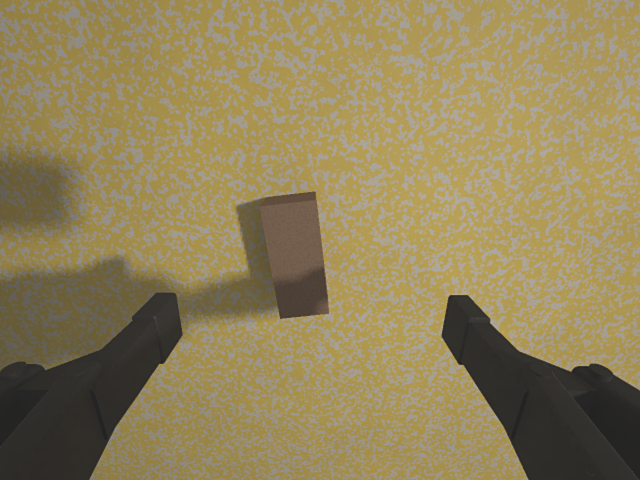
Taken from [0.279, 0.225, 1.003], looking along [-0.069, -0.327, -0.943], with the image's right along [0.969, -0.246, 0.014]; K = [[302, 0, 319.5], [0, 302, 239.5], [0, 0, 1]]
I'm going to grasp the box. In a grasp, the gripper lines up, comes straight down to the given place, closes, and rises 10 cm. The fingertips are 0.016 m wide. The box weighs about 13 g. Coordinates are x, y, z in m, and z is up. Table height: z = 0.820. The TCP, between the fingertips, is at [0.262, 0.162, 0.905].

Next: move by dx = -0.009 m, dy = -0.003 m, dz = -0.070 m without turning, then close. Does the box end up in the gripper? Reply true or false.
true

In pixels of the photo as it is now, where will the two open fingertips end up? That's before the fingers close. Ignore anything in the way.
[217, 255] and [384, 257]

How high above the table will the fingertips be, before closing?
0.015 m

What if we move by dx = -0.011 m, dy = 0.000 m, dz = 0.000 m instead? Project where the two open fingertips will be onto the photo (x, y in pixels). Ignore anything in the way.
[153, 320] and [416, 322]

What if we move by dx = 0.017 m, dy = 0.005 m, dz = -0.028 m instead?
[236, 262] and [455, 264]

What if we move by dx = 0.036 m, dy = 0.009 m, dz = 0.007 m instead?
[261, 280] and [555, 282]
